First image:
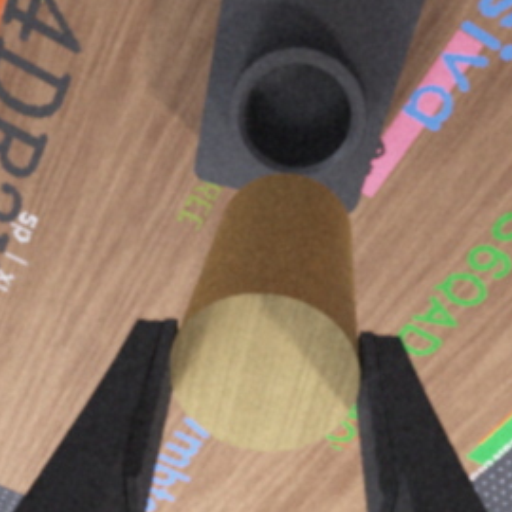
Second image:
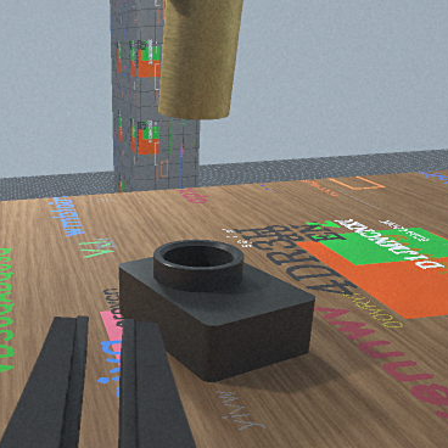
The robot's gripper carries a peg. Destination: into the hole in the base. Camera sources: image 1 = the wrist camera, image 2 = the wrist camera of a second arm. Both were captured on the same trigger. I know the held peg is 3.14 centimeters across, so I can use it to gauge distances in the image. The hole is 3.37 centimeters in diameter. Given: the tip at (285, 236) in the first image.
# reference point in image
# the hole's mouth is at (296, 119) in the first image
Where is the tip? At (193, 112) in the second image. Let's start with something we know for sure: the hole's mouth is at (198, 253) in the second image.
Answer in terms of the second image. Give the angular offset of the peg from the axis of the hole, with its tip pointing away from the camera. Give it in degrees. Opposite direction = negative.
4

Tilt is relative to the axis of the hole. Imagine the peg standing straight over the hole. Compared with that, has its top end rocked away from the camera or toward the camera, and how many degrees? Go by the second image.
Toward the camera, 4 degrees.

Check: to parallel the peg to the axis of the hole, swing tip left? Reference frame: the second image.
no

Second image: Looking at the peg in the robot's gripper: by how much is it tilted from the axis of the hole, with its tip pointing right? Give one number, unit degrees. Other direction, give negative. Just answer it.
-4

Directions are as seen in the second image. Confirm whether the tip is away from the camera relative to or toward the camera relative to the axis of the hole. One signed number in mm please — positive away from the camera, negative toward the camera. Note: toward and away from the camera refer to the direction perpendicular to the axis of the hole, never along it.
2.8

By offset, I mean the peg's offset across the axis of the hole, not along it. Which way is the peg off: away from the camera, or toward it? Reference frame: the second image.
away
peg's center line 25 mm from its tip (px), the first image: (277, 285)
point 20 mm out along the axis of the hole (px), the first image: (293, 143)
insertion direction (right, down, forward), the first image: [0.10, -0.56, 0.82]
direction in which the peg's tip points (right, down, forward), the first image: [0.10, -0.48, 0.87]
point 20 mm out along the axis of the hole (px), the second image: (199, 213)
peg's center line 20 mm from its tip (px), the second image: (198, 65)
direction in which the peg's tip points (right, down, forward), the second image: [-0.02, 0.88, 0.47]
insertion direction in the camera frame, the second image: [0.04, 0.92, 0.40]
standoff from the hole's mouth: 65.5 mm
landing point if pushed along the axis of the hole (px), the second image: (189, 251)
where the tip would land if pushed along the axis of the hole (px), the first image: (299, 135)

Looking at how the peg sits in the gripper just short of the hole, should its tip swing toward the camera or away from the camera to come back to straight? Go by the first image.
Its tip should swing 5° toward the camera.

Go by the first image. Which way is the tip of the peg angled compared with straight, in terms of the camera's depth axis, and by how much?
Away from the camera, 5°
